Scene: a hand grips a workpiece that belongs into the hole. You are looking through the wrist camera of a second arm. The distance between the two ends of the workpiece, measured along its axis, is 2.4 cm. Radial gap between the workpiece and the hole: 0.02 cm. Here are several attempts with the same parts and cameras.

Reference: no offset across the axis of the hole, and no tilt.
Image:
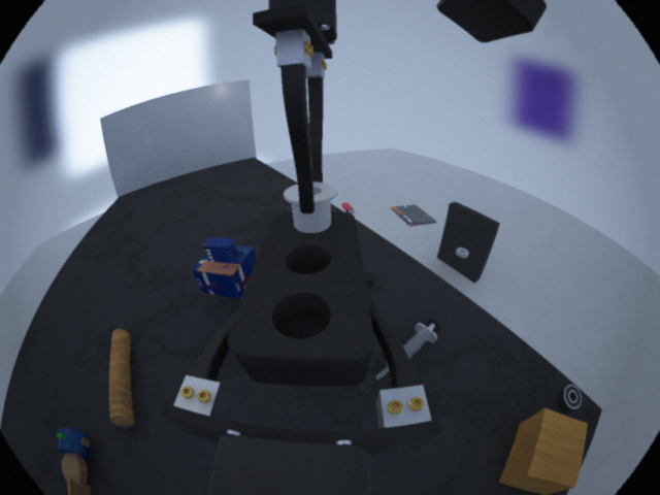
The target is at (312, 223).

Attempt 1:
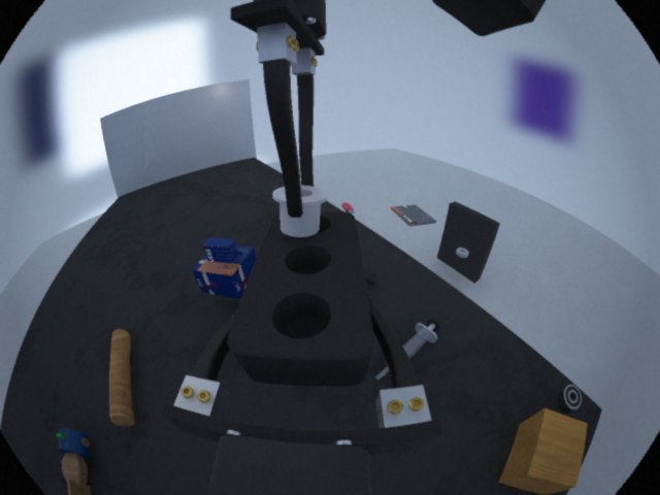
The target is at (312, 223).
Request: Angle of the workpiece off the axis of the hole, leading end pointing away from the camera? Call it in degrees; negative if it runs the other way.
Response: -4

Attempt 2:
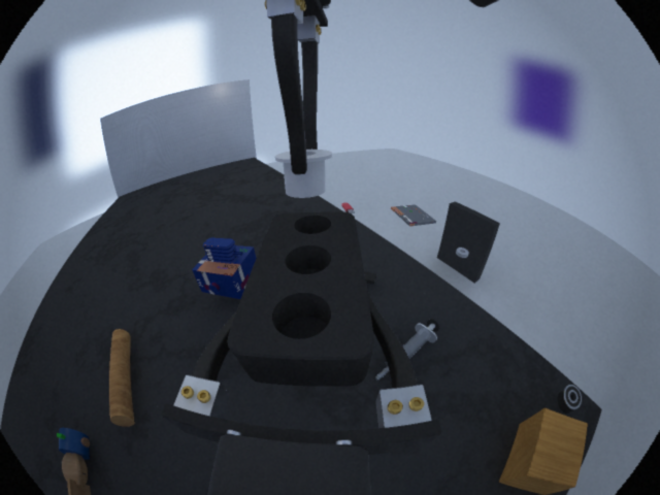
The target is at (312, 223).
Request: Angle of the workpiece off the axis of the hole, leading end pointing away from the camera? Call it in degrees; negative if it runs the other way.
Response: -3

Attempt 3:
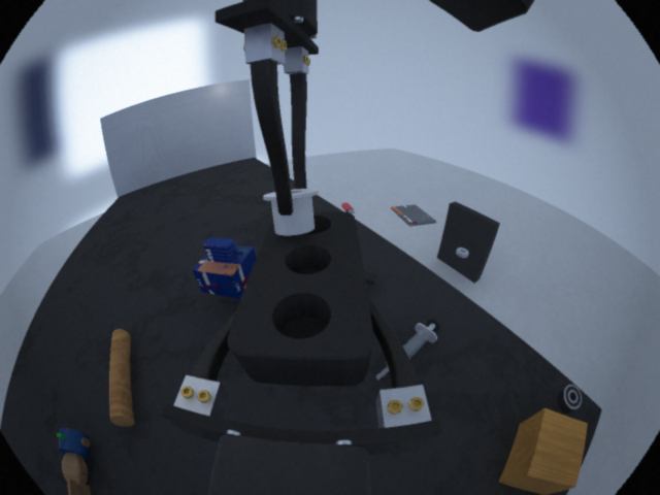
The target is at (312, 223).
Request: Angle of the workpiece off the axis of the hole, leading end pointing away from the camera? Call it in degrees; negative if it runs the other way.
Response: -15

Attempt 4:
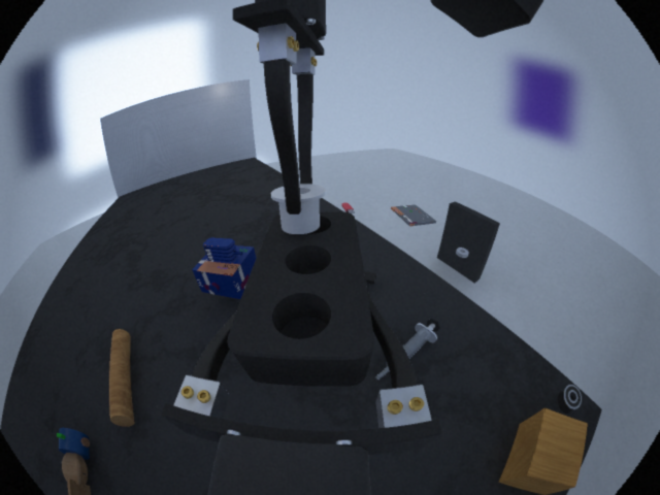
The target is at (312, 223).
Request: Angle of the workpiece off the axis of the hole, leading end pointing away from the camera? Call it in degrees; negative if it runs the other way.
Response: -5

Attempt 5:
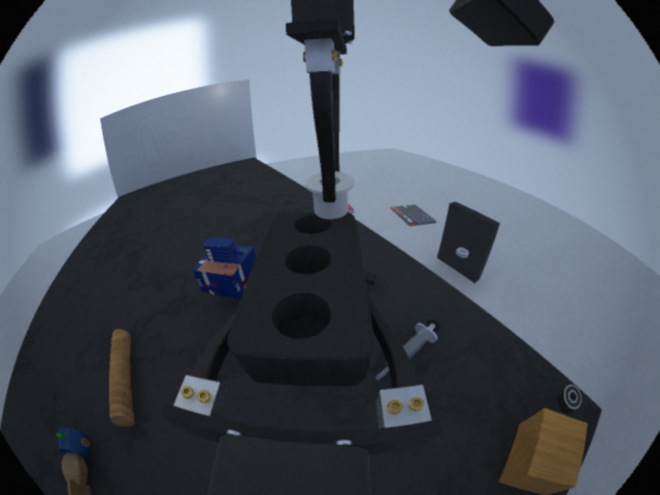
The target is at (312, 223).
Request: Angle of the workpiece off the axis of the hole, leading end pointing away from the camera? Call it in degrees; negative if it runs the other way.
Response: +5

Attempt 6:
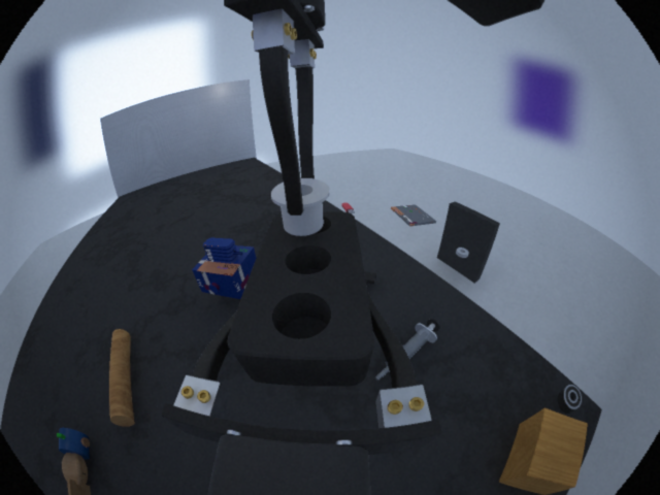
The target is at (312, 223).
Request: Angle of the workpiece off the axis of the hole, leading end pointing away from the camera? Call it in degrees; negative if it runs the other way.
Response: +6

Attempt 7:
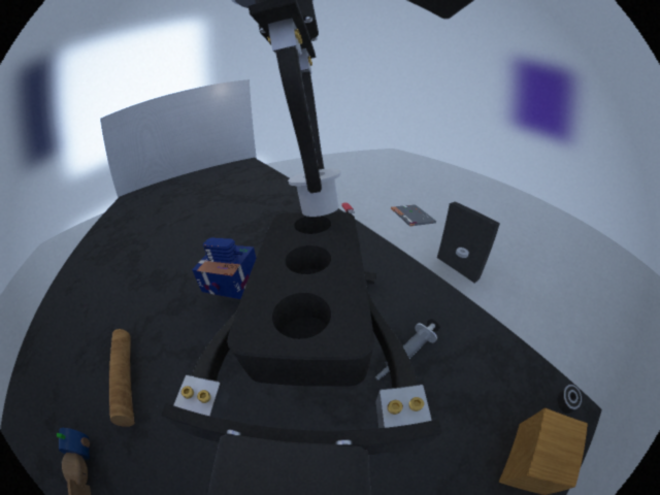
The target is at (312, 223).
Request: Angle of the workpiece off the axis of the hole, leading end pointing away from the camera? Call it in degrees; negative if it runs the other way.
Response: -6
